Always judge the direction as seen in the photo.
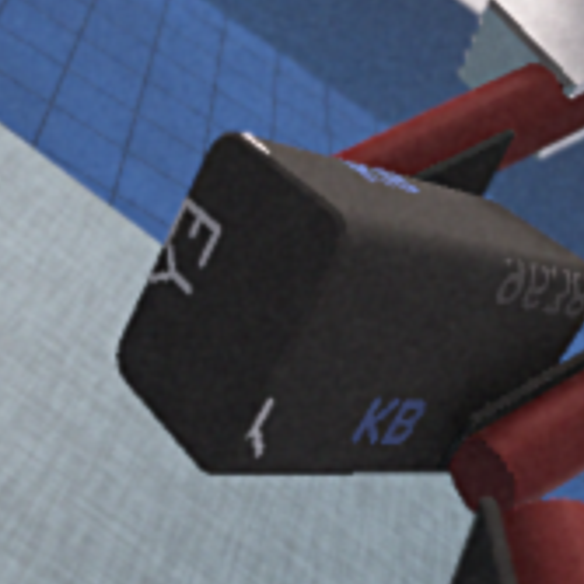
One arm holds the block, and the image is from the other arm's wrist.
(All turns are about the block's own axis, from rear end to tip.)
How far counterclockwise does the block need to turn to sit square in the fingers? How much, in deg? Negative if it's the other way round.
-17
